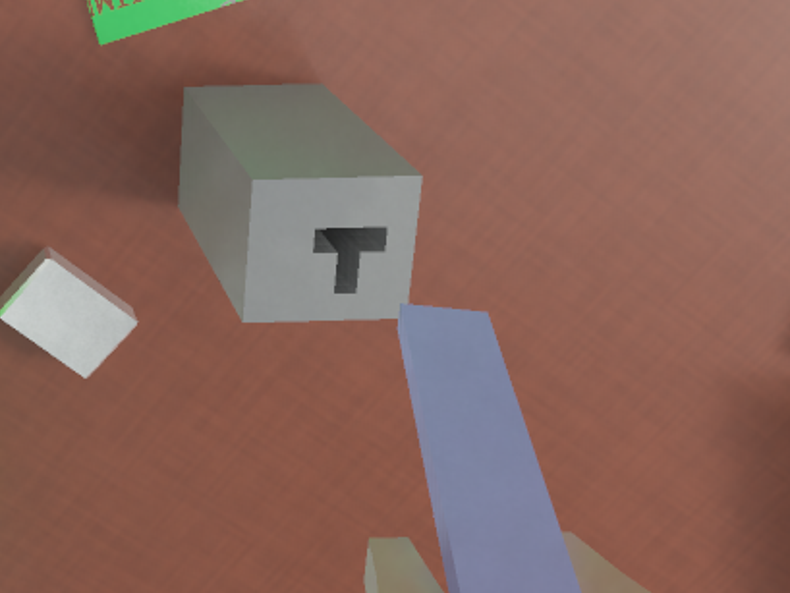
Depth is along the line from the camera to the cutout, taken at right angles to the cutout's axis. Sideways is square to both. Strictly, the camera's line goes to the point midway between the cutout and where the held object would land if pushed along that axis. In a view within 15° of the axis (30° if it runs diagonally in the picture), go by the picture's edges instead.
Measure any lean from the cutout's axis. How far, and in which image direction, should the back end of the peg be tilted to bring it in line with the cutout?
13.3° to the right

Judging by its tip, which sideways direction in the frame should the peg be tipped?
Left

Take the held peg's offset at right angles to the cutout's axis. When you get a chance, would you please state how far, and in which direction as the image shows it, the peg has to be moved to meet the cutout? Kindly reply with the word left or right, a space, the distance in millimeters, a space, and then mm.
left 2.9 mm
